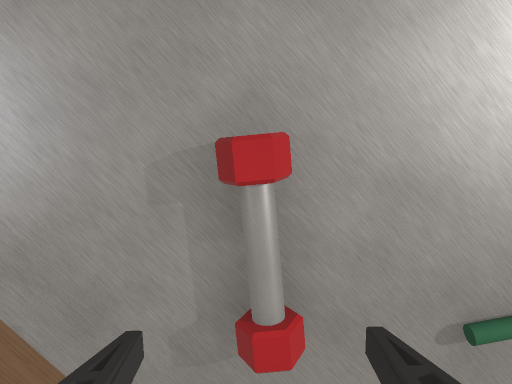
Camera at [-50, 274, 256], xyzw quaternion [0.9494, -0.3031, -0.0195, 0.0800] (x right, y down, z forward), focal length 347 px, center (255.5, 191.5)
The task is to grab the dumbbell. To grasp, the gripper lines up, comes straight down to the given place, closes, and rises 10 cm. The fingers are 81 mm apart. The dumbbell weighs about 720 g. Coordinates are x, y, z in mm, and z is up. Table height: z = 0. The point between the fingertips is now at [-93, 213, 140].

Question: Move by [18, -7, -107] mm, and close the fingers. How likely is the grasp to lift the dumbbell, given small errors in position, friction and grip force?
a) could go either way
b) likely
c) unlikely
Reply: c

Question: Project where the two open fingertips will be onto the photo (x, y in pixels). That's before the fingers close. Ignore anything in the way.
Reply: [220, 241] and [342, 240]

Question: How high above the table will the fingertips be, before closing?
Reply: 33 mm

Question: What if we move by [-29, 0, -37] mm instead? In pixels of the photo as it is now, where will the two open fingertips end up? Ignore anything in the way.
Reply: [119, 329] and [289, 326]
